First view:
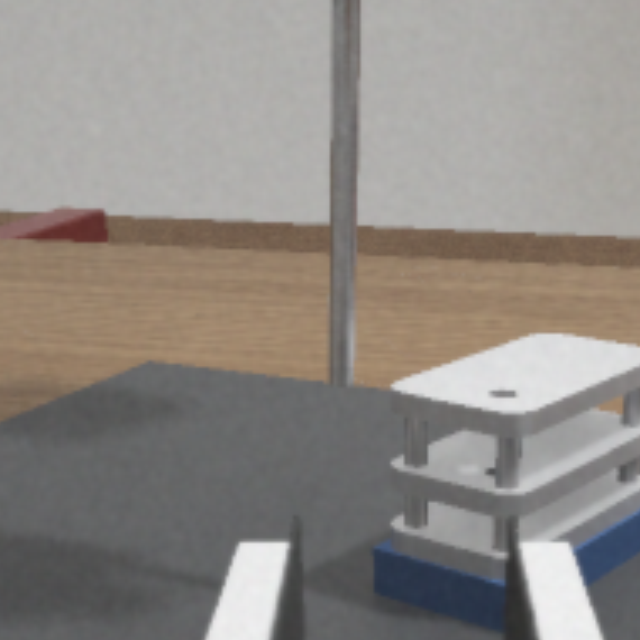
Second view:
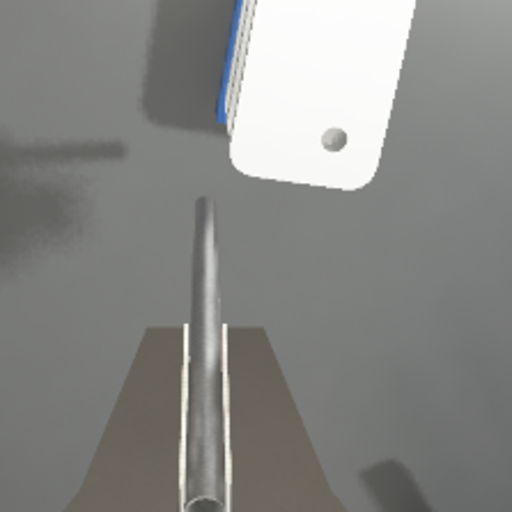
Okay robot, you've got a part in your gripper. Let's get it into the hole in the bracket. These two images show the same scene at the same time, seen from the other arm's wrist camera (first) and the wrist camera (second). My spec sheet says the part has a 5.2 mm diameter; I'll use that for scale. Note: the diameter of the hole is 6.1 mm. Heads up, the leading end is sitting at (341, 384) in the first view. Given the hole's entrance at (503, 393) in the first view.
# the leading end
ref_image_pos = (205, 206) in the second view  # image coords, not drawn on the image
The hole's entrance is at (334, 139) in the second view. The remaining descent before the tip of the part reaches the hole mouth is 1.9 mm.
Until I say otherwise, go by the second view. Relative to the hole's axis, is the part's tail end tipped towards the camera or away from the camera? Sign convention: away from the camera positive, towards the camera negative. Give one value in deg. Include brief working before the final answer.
If it were straight, the part would be seen about 25° from end-on
It's seen about 20° from end-on
Its tail end leans 25 - 20 = 5° towards the camera, so its leading end points away from the camera
Final answer: -5

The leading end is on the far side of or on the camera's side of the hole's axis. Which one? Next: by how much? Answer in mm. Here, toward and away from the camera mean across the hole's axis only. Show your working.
The second view: leading end at (205, 206), hole at (334, 139)
The first view: leading end at (341, 384), hole at (503, 393)
Let g be the gap along the axis, d the offset away from the second view's camera, and s the offset to the right in the second view
s ≈ -31.2 mm
In the second view it looks 3.4 mm out along the axis: 0.39 g + 0.91 d + 0.17 s = 3.4
In the first view it looks 1.0 mm out along the axis: 0.96 g - 0.26 d - 0.05 s = 1.0
Solving: g = 1.8 mm, d = 8.8 mm
Final answer: Far side, 8.8 mm

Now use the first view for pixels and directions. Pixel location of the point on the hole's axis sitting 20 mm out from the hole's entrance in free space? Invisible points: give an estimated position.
(507, 292)

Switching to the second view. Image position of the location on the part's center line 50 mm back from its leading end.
(205, 302)

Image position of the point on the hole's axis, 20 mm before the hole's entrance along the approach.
(348, 174)

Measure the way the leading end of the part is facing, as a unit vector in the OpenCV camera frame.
[0.00, -0.24, 0.97]

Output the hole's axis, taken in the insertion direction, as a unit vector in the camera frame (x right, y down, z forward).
[-0.02, -0.32, 0.95]

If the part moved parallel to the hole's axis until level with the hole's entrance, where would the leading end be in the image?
(205, 203)

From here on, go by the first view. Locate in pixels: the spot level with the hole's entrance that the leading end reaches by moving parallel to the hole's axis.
(341, 393)
